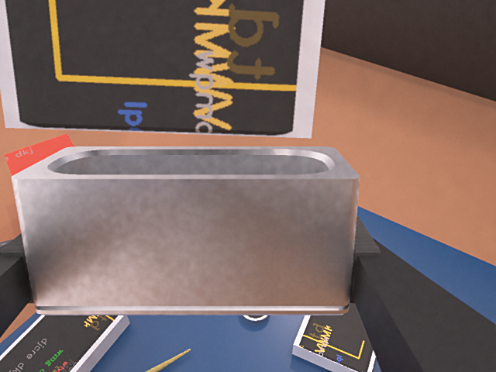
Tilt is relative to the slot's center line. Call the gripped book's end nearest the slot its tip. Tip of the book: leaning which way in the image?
Left
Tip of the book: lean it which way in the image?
Right
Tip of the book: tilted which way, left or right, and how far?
3° to the left
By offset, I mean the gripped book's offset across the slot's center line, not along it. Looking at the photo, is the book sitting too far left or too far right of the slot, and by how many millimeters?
Too far left, 6 mm
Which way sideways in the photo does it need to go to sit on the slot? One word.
right
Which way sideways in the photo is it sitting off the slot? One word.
left
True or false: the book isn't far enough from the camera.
True
